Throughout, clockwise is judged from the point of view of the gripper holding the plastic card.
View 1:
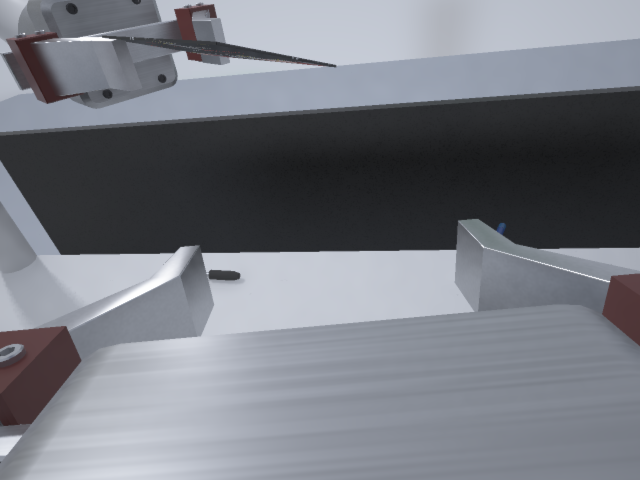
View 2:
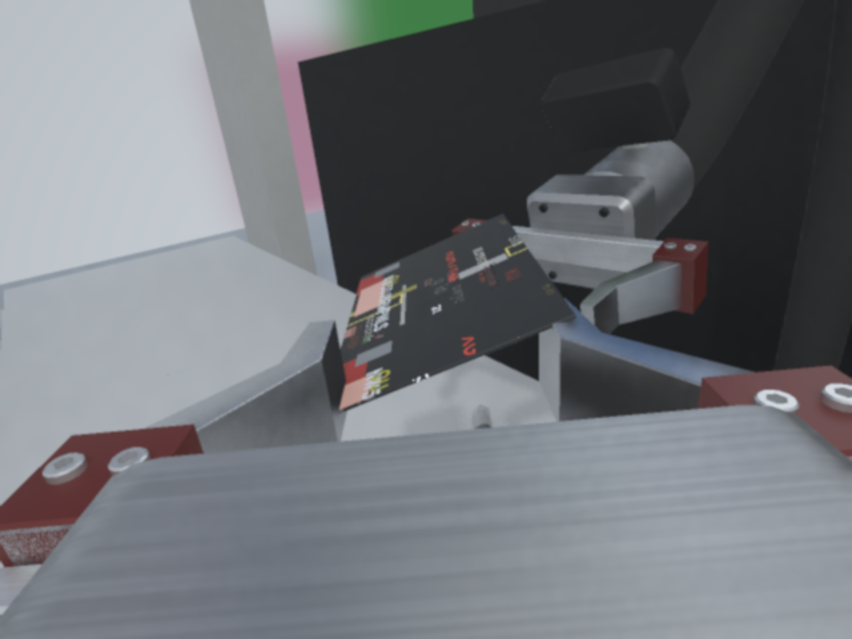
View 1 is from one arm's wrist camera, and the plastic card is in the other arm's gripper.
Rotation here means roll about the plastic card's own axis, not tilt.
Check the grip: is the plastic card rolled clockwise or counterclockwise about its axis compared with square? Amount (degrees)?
counterclockwise, 19°
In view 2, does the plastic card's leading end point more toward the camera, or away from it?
away
